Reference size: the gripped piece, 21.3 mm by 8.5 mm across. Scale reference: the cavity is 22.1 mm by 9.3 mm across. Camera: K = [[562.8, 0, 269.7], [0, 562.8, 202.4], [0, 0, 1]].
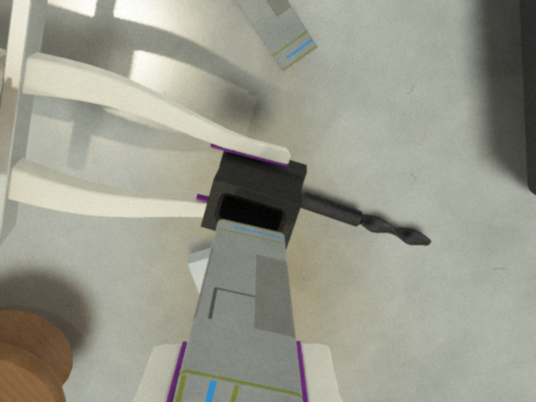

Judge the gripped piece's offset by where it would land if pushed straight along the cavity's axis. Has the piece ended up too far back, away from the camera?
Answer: No

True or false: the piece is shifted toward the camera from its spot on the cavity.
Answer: True

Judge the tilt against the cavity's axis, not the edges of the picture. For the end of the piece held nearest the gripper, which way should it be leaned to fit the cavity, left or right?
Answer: left

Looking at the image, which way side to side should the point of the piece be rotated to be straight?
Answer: Right

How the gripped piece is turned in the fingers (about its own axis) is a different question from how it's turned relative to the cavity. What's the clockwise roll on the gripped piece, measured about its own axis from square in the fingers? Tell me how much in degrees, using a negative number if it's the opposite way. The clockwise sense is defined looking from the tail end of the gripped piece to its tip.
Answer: +14

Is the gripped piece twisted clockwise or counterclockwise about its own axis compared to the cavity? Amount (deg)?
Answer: 3° counterclockwise

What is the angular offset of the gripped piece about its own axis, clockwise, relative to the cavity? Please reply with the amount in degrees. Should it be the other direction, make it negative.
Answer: -3

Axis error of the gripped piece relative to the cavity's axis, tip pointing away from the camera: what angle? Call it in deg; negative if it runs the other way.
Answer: +6

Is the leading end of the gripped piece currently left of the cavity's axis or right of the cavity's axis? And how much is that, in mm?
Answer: 1.3 mm right

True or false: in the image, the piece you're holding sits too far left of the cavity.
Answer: False
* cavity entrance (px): (250, 216)
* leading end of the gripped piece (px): (249, 238)
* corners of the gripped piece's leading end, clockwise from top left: (218, 218), (285, 233), (278, 258), (212, 243)
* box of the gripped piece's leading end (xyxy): [212, 218, 285, 258]
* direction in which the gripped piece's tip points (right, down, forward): [-0.01, -0.27, 0.96]
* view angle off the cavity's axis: 23°

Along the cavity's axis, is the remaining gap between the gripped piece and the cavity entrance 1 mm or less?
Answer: no
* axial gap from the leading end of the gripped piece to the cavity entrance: 23.6 mm
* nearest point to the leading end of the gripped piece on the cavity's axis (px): (243, 244)
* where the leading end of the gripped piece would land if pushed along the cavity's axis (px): (255, 210)
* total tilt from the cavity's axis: 7°
